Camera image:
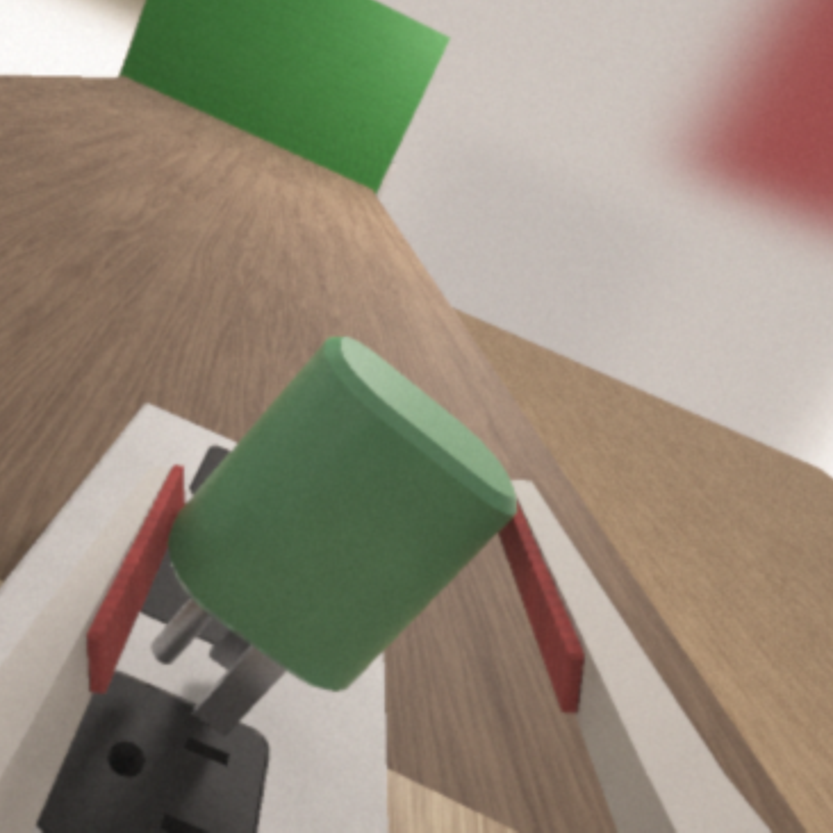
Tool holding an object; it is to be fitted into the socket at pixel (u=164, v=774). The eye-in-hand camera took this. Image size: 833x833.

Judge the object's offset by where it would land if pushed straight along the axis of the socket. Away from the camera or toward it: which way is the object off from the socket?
away
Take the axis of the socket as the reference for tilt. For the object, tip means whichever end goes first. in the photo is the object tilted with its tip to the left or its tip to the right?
left
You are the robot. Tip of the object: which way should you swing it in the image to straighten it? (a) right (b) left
a
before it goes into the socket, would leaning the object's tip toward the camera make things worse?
yes
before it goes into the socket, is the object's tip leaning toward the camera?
yes
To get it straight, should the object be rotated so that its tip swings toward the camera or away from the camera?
Away from the camera
